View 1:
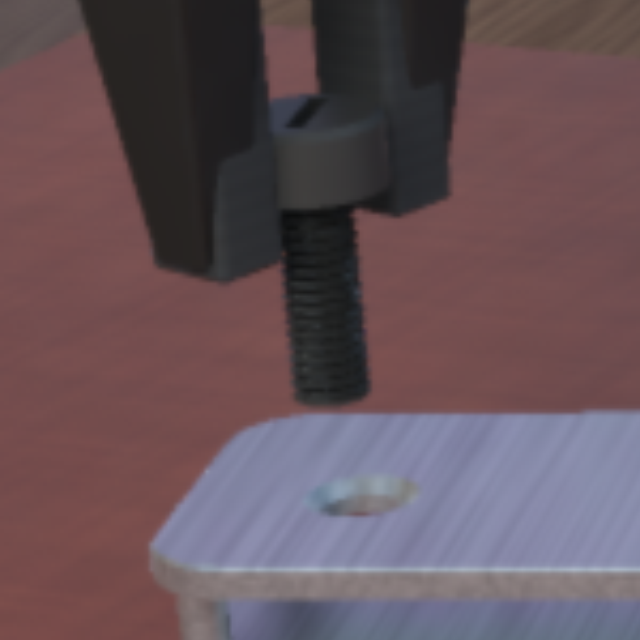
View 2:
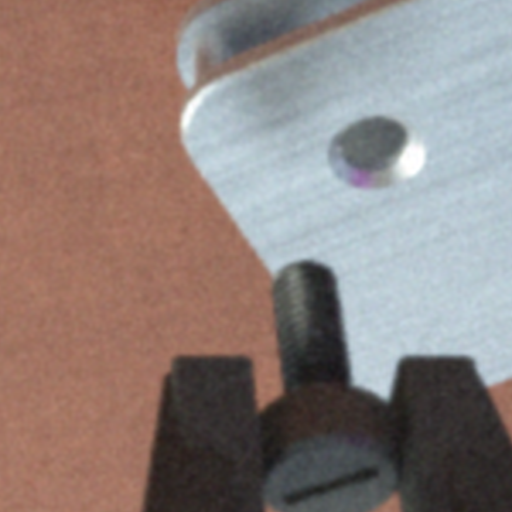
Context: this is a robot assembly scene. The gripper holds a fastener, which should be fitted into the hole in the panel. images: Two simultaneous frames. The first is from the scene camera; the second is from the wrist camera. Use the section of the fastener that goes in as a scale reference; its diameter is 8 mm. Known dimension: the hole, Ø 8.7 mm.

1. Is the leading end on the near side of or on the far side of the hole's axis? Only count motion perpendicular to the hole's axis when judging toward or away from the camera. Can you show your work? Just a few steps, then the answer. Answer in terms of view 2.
View 2: leading end at [304, 282], hole at [376, 152]
View 1: leading end at [332, 395], hole at [362, 495]
Let g be the gap along the axis, d the offset away from view 2's camera, and s the offset to the right in view 2
s ≈ -11.1 mm
In view 2 it looks 12.8 mm out along the axis: 0.66 g + 0.75 d + 0.04 s = 12.8
In view 1 it looks 10.1 mm out along the axis: 0.94 g - 0.18 d + 0.29 s = 10.1
Solving: g = 15.0 mm, d = 4.4 mm
So: Far side
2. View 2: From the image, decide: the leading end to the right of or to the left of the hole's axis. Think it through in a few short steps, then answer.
Leading end at [304, 282], hole at [376, 152]
Gap along the axis ≈ 15.0 mm
Pushed straight in, it lands at [291, 194]
Its miss has a component of 90.7 px left
Scale that way ≈ 8.2 px/mm
Offset = 90.7 / 8.2 = 11.1 mm
So: Left
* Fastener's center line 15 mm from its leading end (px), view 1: [318, 250]
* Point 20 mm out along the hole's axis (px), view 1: [344, 309]
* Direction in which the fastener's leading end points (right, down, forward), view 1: [0.05, 0.95, 0.32]
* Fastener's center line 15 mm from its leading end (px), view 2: [317, 381]
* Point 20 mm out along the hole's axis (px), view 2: [401, 270]
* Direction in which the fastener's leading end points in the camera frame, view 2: [0.00, -0.76, 0.65]
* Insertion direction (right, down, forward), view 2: [0.00, -0.76, 0.65]
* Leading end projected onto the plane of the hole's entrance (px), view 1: [345, 537]
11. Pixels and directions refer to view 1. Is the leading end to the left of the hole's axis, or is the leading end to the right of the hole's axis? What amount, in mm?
Left, 2.0 mm
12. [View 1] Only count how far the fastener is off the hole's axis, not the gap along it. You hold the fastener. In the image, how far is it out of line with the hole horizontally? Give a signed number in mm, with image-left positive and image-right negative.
+2.0 mm
